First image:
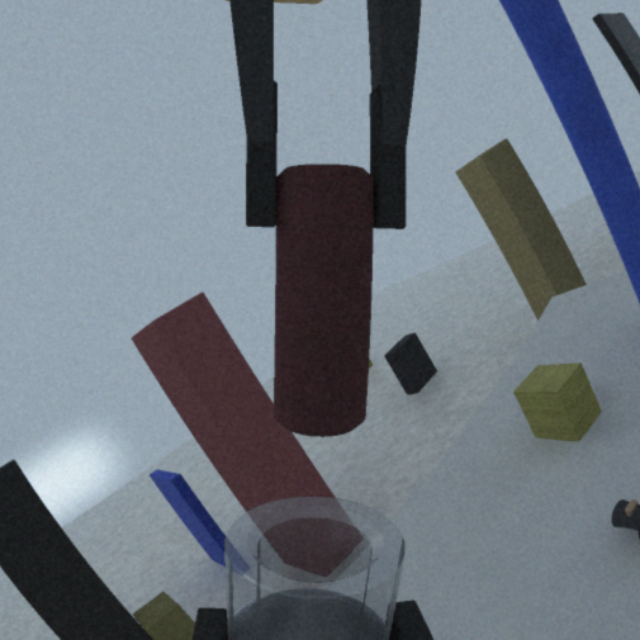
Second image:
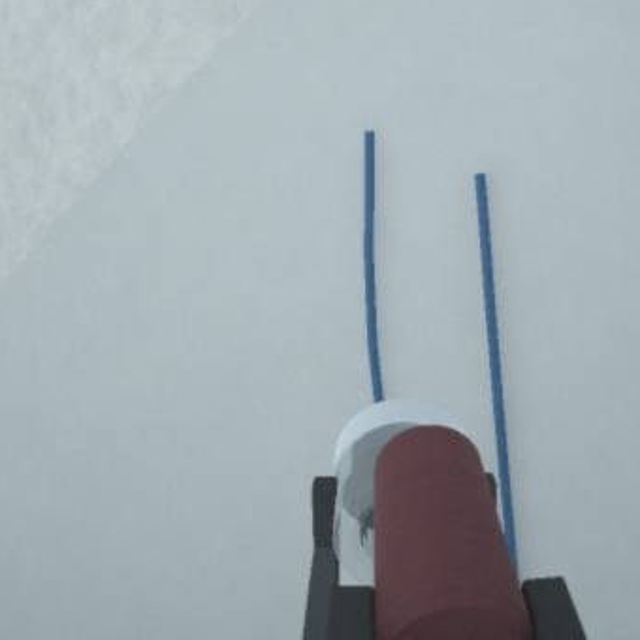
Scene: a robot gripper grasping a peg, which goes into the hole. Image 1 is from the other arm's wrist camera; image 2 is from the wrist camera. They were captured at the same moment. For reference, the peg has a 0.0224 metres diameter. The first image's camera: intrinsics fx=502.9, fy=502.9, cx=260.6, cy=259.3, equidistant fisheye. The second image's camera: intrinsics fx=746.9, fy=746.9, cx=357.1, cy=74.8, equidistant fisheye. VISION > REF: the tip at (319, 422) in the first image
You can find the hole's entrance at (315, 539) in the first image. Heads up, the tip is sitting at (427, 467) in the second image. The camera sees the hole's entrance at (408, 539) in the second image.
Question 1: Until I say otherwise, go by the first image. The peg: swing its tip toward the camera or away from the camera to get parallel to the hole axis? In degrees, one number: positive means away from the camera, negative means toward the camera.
+1
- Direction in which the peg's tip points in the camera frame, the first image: [-0.01, 1.00, 0.05]
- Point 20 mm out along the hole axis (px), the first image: (320, 453)
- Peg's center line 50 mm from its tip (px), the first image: (324, 214)
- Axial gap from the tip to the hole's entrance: 14.6 mm

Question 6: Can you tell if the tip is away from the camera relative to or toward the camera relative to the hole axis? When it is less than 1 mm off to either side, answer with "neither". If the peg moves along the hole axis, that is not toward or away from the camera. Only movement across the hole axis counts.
Away
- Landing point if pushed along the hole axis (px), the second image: (423, 437)
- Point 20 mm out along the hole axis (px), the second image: (411, 587)
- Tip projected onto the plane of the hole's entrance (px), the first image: (316, 474)
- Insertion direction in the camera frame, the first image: [-0.01, 1.00, 0.07]

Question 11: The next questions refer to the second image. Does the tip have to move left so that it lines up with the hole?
Yes

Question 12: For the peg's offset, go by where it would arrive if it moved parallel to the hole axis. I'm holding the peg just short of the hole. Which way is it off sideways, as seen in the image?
Right.
